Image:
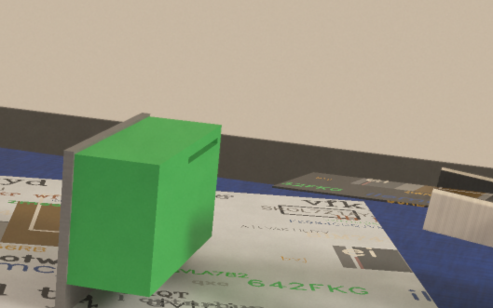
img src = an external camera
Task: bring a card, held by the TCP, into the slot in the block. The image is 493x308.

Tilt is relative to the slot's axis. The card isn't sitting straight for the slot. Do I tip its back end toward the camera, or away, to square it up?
Away

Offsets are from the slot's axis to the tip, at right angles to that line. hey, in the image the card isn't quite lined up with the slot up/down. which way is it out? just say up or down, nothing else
down

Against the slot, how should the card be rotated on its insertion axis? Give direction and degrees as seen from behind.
Anticlockwise 3°
